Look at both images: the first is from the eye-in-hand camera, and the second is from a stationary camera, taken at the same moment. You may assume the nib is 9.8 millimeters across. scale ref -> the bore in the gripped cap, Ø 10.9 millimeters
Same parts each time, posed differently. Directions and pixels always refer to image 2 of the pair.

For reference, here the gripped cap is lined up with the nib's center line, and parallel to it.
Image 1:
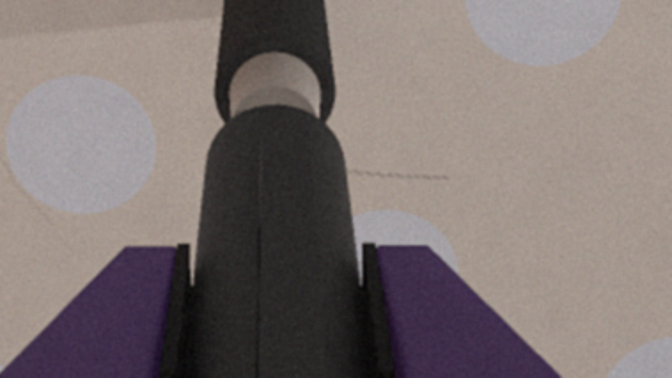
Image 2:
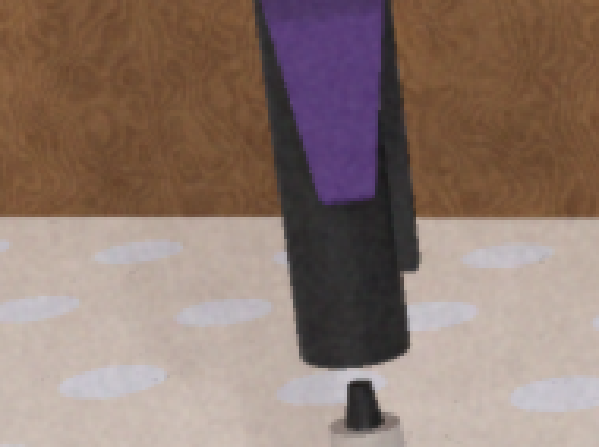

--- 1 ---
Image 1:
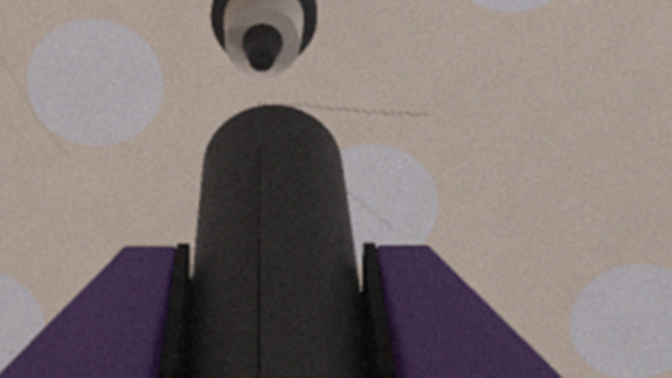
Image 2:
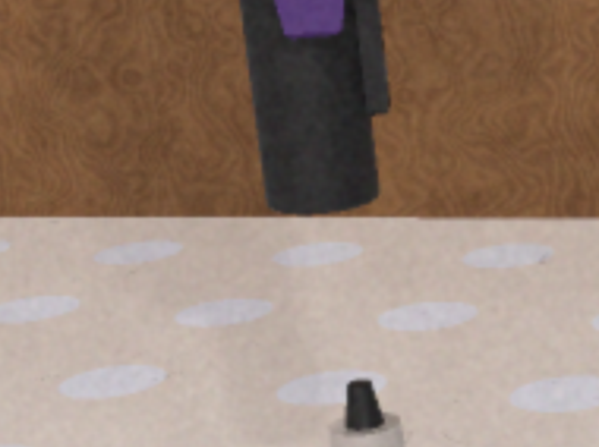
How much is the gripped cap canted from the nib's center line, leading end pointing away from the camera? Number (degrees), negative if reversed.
+1
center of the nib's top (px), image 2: [359, 382]
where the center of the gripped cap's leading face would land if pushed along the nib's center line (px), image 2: [347, 388]

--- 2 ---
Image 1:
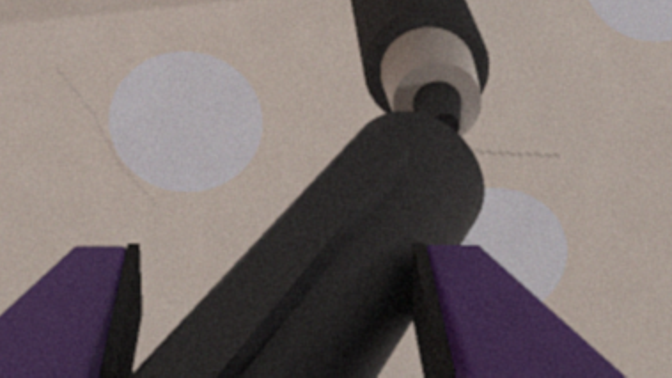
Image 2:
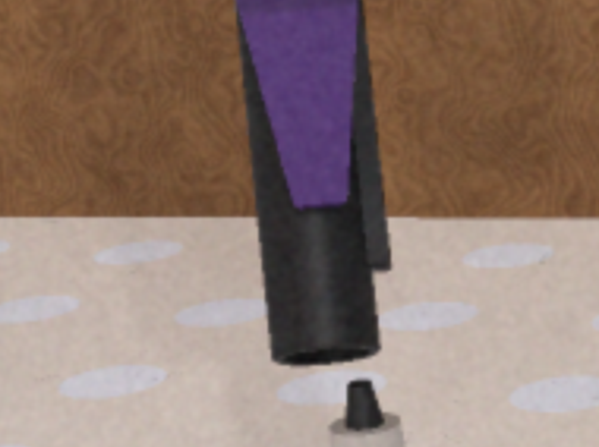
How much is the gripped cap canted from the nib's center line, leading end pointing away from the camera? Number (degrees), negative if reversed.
-26
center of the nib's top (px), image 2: [359, 382]
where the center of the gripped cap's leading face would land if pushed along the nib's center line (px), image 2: [329, 379]
